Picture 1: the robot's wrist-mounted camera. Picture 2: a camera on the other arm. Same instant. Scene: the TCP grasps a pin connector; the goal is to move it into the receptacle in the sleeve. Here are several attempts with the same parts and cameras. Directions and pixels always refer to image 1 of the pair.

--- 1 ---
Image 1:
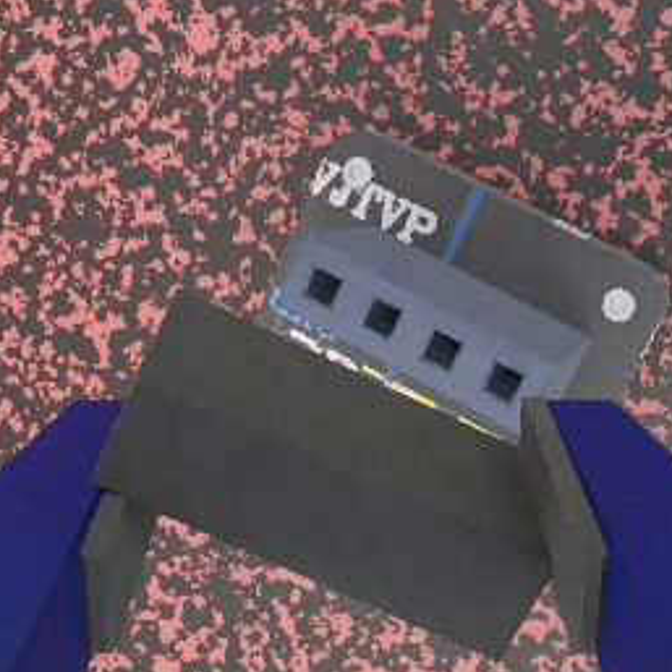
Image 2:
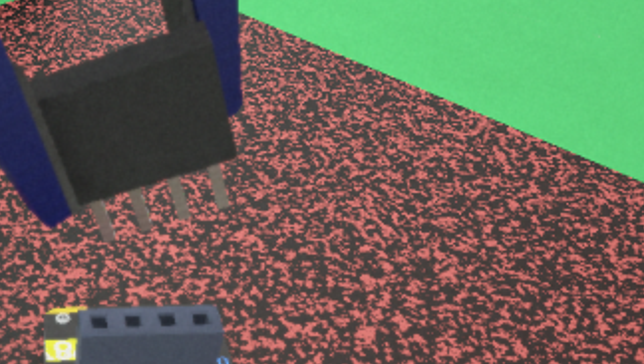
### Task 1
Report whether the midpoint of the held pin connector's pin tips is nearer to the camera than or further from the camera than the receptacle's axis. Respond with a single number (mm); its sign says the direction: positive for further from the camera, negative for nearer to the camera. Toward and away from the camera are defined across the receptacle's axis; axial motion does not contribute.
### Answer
0.0

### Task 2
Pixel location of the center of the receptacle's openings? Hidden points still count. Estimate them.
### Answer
(410, 334)

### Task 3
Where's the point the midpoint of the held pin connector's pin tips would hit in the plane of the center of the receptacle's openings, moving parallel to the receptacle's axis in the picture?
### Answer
(411, 334)

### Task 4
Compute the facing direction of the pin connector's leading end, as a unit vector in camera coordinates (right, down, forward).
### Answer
[0.00, -0.37, 0.93]

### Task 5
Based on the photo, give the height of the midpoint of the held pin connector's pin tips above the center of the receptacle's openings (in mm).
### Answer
28.4 mm

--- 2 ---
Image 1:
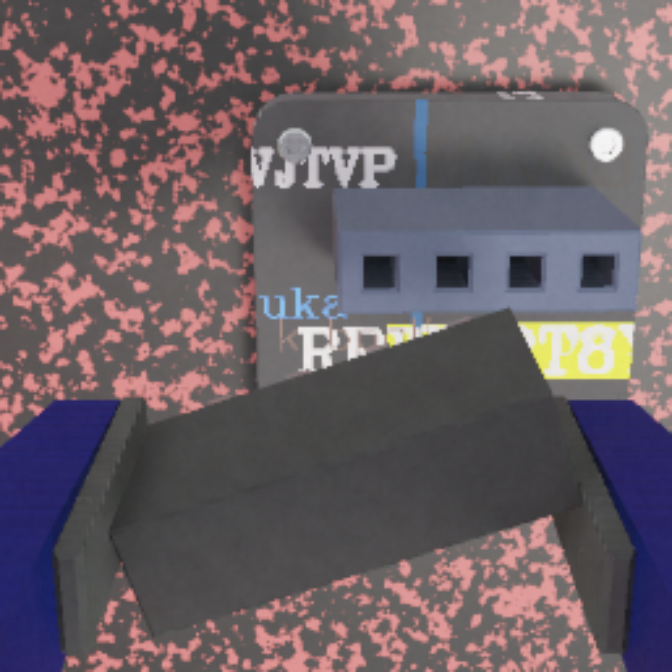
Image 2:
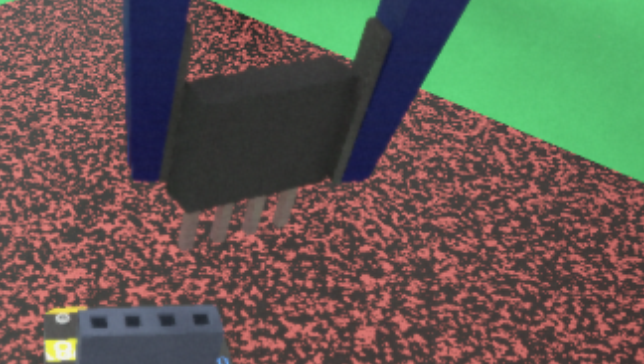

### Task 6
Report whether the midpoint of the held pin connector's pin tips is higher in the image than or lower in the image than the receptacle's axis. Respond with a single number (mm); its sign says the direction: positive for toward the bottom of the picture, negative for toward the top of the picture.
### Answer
4.6

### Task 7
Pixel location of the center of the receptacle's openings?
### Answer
(489, 272)

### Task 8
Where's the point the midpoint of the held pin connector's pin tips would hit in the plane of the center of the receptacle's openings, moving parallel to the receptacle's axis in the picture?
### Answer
(337, 314)

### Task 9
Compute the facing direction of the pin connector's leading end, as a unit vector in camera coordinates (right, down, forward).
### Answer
[-0.01, -0.35, 0.94]

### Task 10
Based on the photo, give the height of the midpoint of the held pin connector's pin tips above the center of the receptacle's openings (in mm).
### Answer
20.7 mm

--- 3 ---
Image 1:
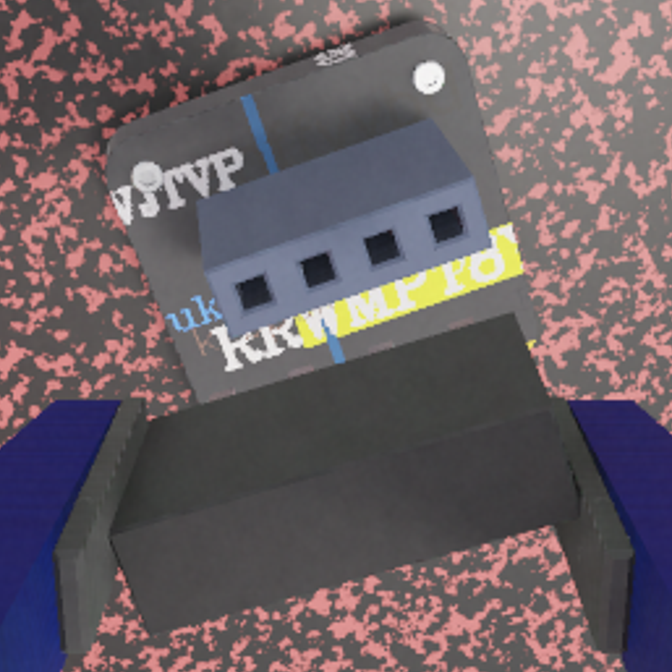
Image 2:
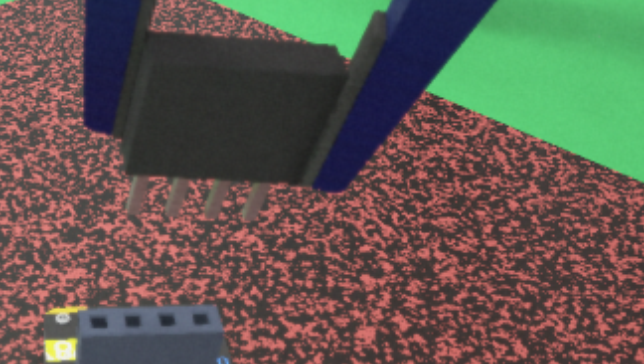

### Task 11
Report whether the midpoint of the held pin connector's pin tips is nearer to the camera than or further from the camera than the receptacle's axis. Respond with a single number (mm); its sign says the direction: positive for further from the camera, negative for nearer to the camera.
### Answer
-2.3

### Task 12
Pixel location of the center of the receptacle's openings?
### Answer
(350, 260)

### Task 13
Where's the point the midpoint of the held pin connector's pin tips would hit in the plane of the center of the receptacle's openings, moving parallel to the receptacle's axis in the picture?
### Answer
(309, 255)

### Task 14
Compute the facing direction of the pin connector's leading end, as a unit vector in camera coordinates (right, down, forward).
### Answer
[0.00, -0.37, 0.93]

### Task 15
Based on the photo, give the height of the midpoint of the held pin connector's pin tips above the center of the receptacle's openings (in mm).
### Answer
32.0 mm
